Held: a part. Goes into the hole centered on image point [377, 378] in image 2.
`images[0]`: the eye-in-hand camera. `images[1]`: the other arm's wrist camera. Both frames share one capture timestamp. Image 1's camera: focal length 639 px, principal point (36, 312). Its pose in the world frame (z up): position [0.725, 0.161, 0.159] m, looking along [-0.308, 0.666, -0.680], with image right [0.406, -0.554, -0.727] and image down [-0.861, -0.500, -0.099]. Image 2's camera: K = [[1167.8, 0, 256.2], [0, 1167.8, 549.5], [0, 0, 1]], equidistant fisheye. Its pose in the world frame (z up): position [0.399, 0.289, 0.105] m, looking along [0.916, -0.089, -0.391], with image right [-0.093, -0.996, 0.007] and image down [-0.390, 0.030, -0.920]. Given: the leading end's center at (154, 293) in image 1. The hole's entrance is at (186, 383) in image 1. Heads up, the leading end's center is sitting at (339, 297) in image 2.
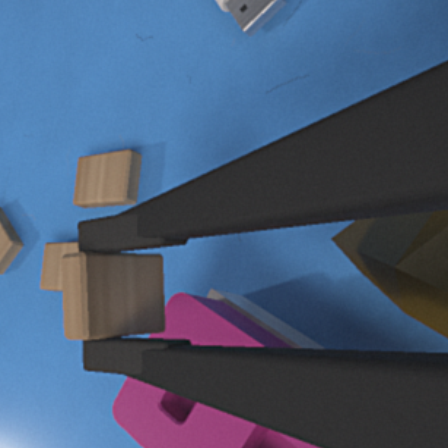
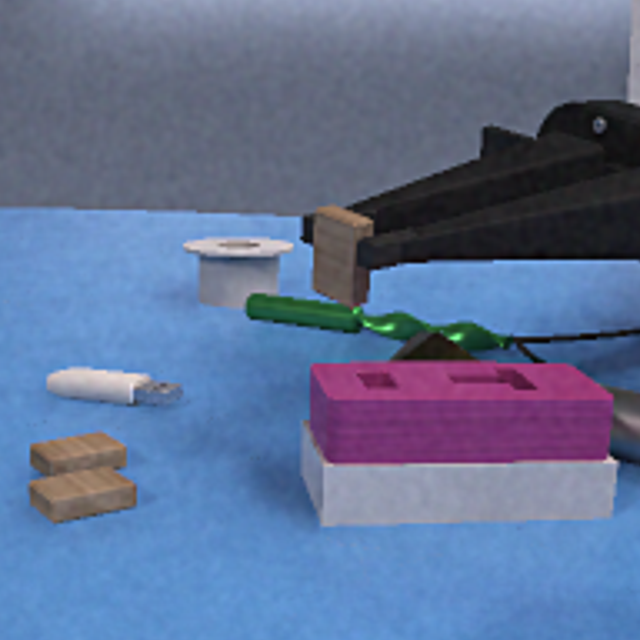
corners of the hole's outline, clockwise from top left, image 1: (192, 341), (219, 361), (181, 425), (156, 404)
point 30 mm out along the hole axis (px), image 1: (101, 379)
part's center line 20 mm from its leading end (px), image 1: (84, 296)
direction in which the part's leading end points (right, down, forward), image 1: [0.79, -0.05, 0.61]
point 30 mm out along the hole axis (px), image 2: (381, 261)
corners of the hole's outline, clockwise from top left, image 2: (355, 370), (386, 370), (400, 387), (367, 388)
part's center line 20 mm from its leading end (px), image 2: (343, 225)
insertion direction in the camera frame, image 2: [-0.01, 0.92, 0.39]
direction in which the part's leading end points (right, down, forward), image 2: [-0.02, 0.84, 0.54]
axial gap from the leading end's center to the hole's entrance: 17.6 mm
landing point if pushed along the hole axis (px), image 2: (337, 362)
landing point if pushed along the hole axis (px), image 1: (200, 302)
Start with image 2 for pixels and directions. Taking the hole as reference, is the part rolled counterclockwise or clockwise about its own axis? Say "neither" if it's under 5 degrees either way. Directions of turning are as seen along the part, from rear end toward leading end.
counterclockwise
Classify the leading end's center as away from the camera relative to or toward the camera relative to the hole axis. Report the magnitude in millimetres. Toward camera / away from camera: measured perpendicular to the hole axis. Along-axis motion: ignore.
away, 15.7 mm
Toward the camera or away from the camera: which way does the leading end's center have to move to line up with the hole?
toward
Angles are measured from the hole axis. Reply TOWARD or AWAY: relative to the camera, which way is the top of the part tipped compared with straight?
TOWARD
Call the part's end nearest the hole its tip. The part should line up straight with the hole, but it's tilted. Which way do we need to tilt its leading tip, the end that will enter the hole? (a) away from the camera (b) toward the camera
b
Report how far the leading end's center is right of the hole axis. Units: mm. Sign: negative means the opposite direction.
-10.4
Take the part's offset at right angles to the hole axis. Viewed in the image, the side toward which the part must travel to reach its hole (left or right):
Right
